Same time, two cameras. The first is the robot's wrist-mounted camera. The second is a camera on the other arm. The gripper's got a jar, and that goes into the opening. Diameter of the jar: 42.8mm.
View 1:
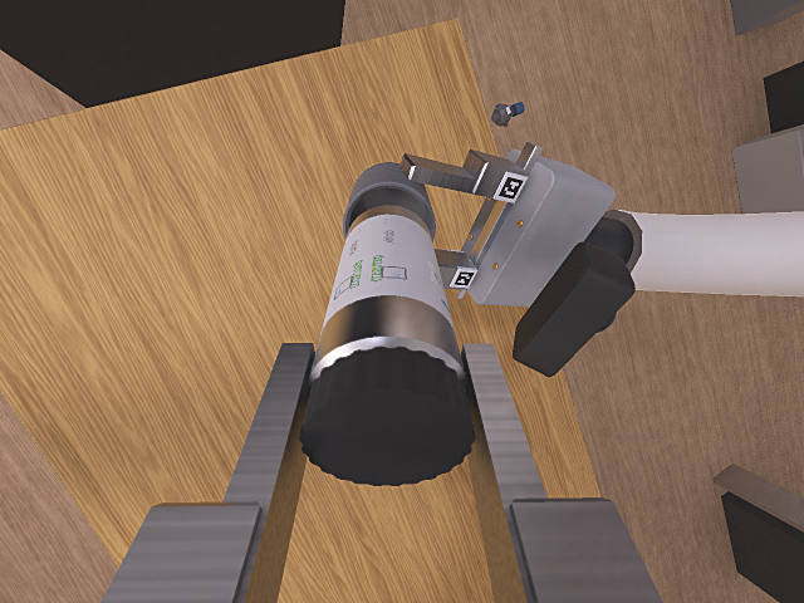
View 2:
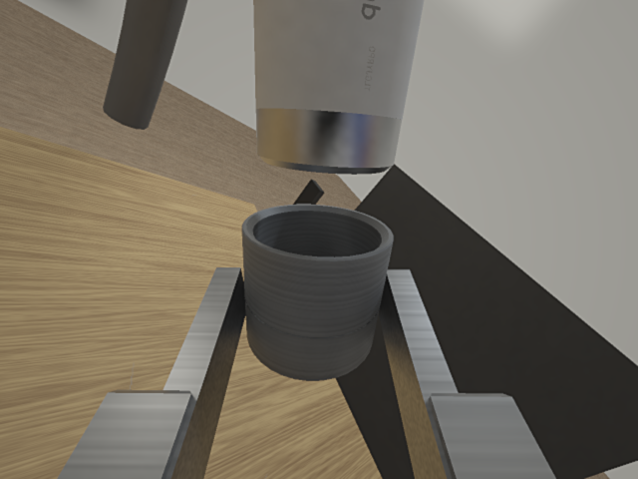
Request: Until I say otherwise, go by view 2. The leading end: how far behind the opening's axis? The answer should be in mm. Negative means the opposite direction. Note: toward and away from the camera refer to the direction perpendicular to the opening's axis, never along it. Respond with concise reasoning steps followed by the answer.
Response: View 2: leading end at (324, 163), opening at (318, 224)
View 1: leading end at (389, 245), opening at (389, 229)
Let g be the gap along the axis, d the offset away from view 2's camera, and s the offset to the right in view 2
s ≈ 0.7 mm
In view 2 it looks 19.8 mm out along the axis: 0.94 g + 0.35 d = 19.8
In view 1 it looks -0.1 mm across the axis (right is positive): -0.95 d + 0.3 s = -0.1
Solving: g = 20.9 mm, d = 0.3 mm
=> 0.3
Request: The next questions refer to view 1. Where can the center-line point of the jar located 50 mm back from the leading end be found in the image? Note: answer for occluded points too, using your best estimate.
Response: (388, 304)
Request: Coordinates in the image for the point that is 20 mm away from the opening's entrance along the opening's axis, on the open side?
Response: (389, 245)
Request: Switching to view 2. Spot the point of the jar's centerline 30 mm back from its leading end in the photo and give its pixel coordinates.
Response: (333, 52)
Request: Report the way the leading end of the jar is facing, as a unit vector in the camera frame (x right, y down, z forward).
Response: [-0.07, 0.92, 0.39]
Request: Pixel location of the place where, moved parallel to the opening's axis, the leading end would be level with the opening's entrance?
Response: (319, 224)
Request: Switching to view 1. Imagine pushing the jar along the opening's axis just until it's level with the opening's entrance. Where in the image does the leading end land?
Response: (389, 228)
